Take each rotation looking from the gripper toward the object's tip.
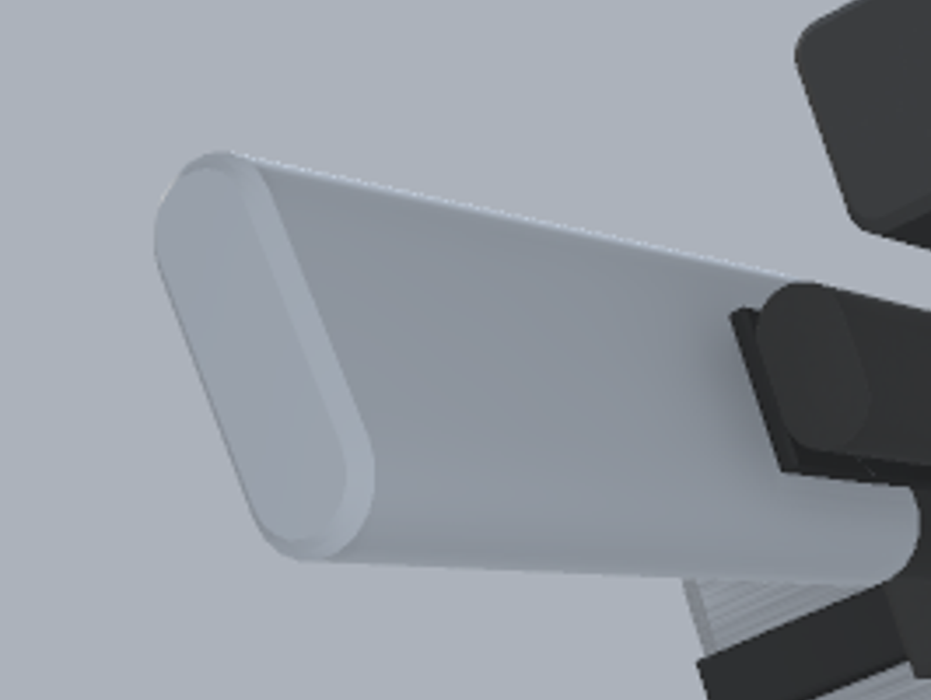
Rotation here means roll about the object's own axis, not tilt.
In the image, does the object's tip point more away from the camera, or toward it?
Toward

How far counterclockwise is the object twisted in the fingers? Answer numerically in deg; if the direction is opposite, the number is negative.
-7
